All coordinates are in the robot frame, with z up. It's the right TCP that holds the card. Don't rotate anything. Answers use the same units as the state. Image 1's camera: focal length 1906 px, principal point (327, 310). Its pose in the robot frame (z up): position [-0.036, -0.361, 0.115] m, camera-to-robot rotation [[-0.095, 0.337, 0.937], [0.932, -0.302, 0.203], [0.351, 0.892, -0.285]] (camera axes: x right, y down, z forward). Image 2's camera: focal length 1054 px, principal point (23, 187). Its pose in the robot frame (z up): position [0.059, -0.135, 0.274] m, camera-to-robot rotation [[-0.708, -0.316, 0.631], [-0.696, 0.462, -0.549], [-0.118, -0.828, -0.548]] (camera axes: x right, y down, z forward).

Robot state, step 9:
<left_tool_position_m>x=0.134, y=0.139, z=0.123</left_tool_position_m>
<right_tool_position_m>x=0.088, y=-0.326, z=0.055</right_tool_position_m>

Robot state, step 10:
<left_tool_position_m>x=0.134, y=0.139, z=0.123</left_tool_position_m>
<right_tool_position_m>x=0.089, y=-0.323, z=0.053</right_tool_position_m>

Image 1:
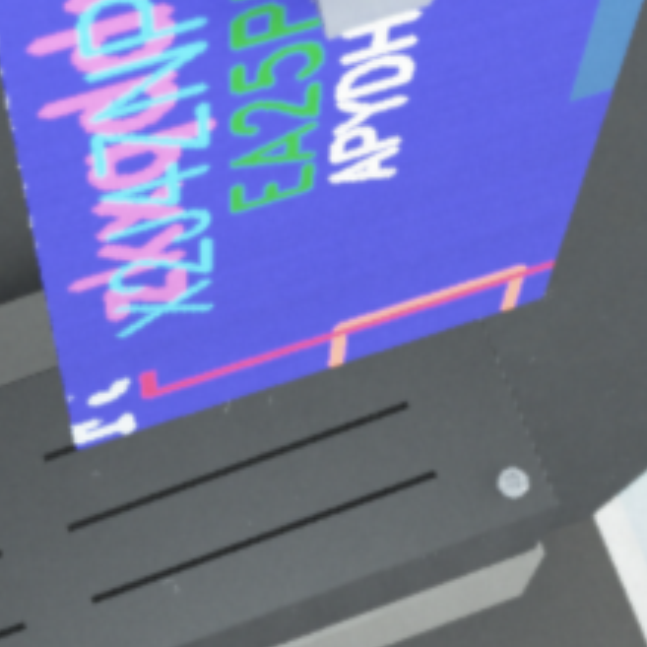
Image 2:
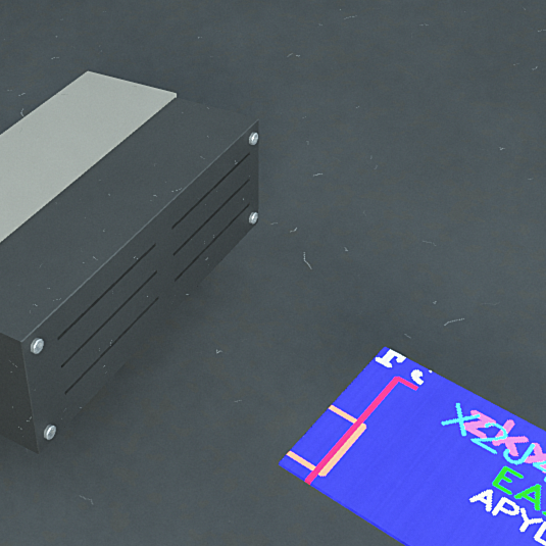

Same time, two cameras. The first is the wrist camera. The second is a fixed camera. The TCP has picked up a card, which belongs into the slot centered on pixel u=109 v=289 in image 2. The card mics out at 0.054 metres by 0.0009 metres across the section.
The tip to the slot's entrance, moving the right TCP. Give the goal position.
x=0.169, y=-0.323, z=0.053
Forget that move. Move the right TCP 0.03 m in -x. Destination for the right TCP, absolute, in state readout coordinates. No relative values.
x=0.059, y=-0.323, z=0.053
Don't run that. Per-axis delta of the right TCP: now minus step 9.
x=0.001, y=0.003, z=-0.002
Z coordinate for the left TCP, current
0.123
